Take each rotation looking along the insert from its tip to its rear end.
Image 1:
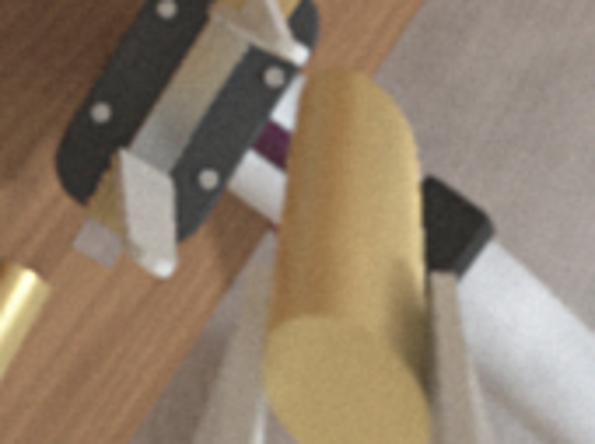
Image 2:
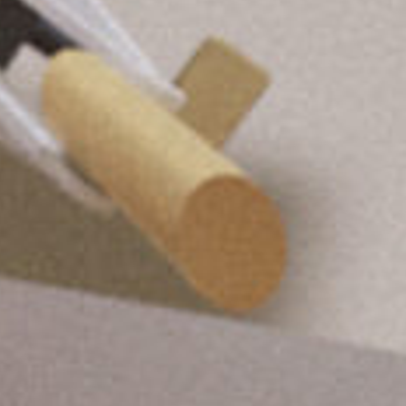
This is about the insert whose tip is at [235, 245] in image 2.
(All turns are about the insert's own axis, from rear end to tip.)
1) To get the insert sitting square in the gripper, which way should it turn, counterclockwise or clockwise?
counterclockwise
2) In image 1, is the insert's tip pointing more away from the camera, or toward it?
away
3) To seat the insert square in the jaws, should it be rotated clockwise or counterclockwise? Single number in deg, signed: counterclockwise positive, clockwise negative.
26
